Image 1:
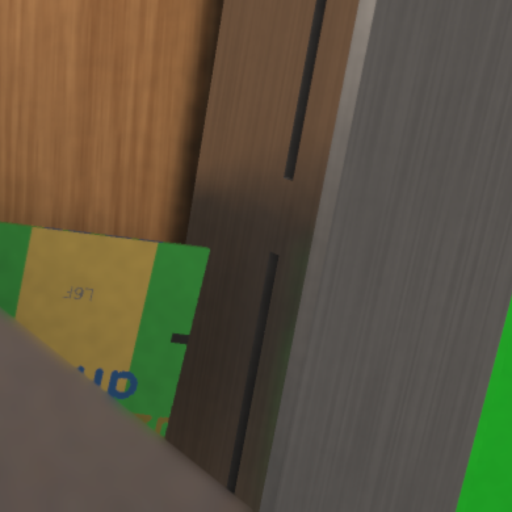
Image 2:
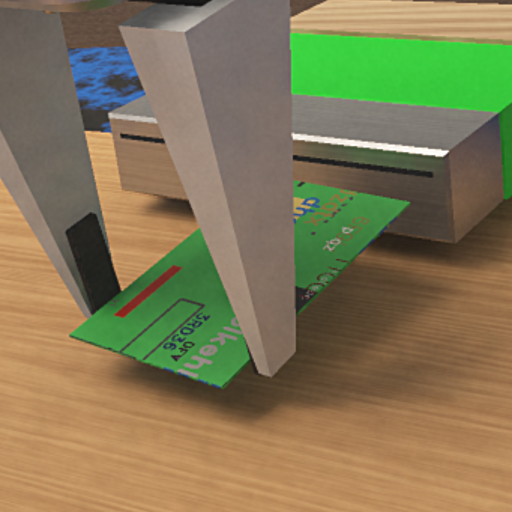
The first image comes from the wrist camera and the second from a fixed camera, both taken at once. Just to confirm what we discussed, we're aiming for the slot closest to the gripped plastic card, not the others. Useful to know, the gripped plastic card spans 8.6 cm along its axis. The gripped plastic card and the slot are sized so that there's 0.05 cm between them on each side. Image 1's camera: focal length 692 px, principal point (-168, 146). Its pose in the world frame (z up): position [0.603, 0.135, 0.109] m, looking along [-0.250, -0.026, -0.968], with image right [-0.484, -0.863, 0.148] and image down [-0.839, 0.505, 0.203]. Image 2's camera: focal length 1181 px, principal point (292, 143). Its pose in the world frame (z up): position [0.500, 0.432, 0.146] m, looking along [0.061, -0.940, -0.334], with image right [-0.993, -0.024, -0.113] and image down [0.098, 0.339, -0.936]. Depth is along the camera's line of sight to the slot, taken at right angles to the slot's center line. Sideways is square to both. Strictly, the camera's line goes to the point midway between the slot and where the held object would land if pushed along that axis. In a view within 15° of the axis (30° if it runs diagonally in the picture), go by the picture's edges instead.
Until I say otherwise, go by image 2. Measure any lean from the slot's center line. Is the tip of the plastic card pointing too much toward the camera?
Yes

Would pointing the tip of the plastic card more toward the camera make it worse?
Yes

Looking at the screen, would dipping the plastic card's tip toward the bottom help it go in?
Yes

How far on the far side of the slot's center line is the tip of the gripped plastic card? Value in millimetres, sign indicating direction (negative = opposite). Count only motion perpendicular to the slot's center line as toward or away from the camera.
2

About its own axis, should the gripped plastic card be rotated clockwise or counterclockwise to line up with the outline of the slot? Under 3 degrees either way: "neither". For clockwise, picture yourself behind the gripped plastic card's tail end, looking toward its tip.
neither

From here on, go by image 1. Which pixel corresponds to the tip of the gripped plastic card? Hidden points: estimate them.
(172, 400)

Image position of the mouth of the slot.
(245, 411)

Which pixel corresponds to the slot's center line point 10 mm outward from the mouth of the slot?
(190, 413)

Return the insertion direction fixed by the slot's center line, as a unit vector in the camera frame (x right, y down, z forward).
[0.99, 0.02, 0.16]

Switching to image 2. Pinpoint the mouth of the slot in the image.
(352, 165)

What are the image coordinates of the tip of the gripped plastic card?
(334, 188)

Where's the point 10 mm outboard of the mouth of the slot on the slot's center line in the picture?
(335, 176)

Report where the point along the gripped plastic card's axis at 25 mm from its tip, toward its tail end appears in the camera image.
(284, 232)

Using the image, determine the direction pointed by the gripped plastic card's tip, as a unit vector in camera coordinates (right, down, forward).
[0.59, -0.48, 0.66]

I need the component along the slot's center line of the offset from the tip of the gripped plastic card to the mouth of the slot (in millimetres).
11

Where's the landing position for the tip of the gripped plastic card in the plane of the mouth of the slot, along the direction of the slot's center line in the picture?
(352, 175)

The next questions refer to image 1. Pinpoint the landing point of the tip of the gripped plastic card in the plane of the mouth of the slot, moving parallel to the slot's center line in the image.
(230, 398)
